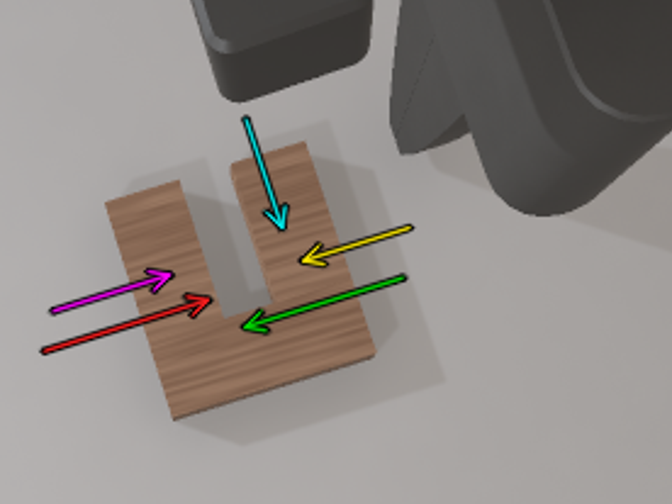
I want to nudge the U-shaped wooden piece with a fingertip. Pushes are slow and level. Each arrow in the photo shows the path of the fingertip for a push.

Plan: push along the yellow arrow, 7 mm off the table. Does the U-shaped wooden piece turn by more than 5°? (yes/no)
no
